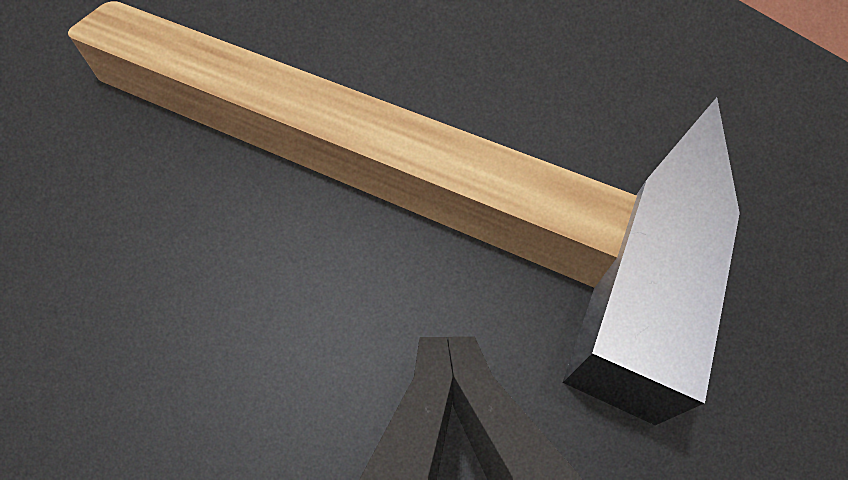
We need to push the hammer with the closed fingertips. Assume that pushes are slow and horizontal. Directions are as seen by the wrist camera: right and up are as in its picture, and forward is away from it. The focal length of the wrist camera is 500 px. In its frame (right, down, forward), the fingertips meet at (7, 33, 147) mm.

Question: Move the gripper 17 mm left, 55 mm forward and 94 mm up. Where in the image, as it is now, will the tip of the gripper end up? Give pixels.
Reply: (398, 87)

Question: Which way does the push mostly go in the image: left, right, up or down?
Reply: up

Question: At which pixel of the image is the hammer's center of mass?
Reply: (615, 245)

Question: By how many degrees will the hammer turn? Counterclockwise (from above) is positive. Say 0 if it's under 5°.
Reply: -25
